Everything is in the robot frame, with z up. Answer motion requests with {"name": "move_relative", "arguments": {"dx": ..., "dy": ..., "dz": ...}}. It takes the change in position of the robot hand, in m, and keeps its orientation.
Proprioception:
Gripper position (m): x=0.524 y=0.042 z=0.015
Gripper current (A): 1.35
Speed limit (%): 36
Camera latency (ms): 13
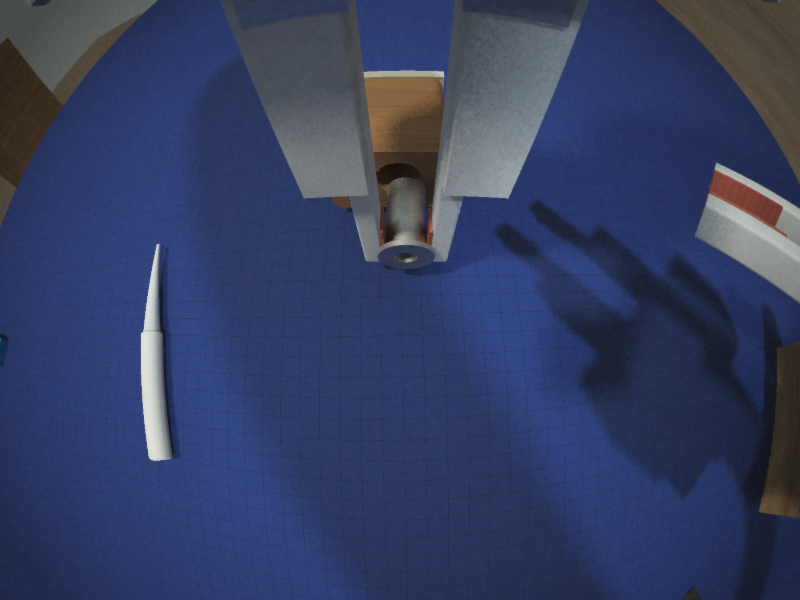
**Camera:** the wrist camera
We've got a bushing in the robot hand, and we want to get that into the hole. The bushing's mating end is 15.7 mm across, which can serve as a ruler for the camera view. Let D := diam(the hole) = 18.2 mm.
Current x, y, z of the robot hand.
x=0.524 y=0.042 z=0.015
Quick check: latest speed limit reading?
36%
